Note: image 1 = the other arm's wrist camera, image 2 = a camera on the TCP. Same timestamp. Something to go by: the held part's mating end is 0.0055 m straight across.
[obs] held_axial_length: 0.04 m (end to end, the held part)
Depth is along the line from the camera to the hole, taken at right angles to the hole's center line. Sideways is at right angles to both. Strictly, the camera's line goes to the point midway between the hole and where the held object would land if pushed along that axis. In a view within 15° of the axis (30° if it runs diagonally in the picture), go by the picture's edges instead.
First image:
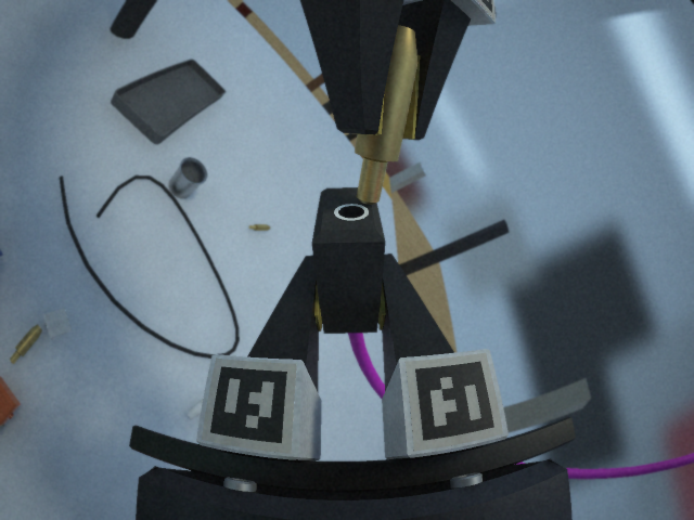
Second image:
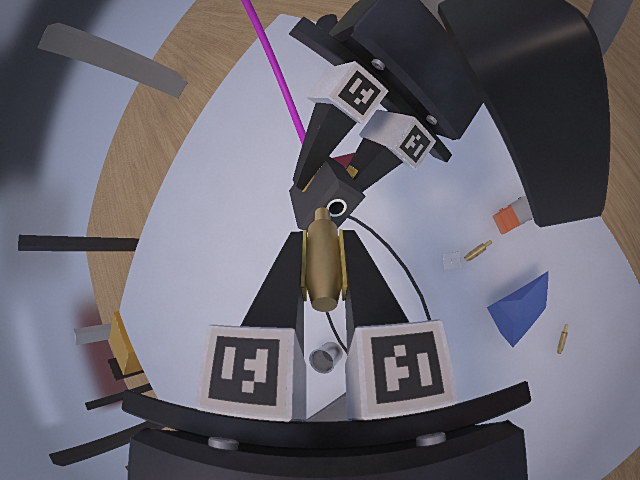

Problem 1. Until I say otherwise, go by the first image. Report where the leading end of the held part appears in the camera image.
[367, 201]
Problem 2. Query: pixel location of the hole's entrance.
[351, 211]
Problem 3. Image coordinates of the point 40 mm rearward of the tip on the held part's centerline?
[399, 31]
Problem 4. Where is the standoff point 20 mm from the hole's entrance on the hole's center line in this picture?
[349, 121]
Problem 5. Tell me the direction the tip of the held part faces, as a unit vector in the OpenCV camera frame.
[-0.15, 0.84, 0.53]
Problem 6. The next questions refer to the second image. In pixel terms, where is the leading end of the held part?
[322, 212]
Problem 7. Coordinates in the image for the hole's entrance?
[336, 208]
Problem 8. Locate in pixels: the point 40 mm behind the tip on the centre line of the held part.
[324, 304]
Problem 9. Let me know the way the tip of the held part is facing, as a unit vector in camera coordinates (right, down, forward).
[-0.01, -0.64, 0.77]
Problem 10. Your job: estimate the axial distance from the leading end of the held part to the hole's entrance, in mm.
1 mm
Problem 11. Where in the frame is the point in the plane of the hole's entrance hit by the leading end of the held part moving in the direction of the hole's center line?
[322, 211]
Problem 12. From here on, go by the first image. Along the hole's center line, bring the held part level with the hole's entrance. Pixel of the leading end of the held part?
[367, 203]
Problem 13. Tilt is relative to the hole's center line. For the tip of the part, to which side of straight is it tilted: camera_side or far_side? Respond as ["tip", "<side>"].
["tip", "camera_side"]
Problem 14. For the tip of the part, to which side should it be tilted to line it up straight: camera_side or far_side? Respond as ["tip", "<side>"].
["tip", "far_side"]
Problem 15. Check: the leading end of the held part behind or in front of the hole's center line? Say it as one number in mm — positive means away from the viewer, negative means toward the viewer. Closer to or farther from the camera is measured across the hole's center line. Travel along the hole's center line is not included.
4
